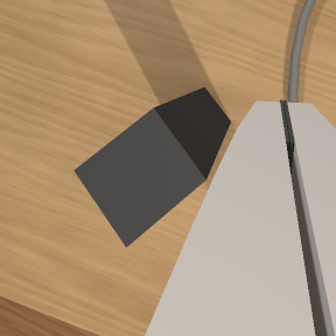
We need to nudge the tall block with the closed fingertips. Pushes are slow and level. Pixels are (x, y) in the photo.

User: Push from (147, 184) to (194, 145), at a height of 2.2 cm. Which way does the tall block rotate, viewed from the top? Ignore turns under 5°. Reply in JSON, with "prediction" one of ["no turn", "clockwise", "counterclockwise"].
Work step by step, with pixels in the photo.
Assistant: In the photo, it goes mostly right.
The center of mass is at (180, 137). Projected to the push's height, it's at (190, 128).
The push's line passes below the center of mass.
Pushing right, below the center of mass, turns it counterclockwise.
Answer: {"prediction": "counterclockwise"}
